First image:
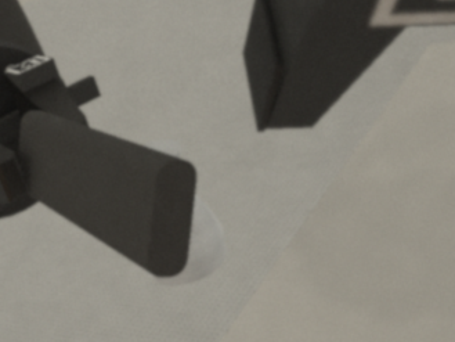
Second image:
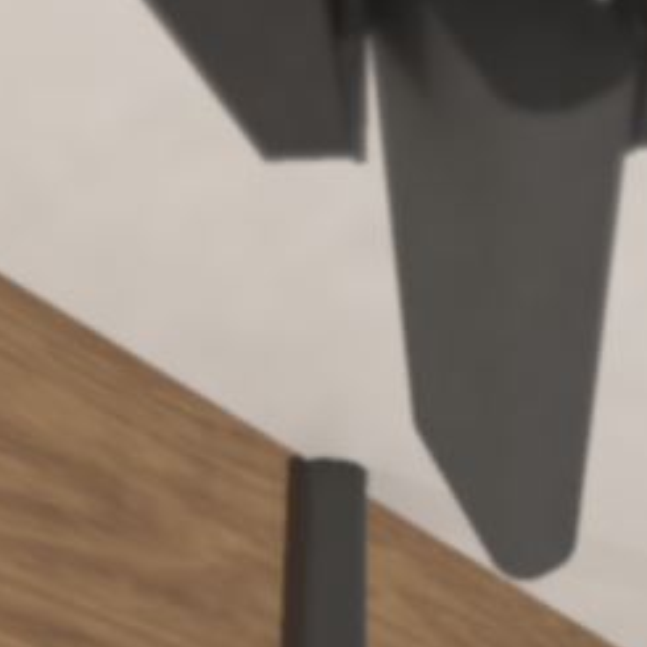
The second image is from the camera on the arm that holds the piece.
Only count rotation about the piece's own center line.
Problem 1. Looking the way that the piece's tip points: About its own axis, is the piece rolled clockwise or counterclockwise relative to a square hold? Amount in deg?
27° counterclockwise

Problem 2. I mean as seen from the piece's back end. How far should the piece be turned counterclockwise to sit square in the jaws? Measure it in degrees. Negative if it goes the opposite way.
-27
